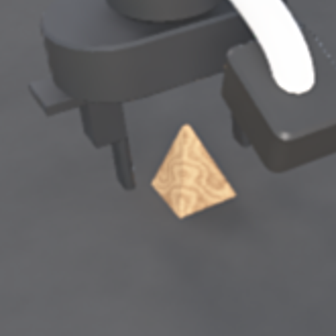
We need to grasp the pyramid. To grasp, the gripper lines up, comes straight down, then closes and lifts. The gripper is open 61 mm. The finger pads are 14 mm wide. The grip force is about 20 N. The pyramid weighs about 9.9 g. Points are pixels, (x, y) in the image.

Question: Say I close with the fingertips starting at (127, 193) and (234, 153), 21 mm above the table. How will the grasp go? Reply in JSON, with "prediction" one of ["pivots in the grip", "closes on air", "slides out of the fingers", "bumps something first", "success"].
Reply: {"prediction": "success"}
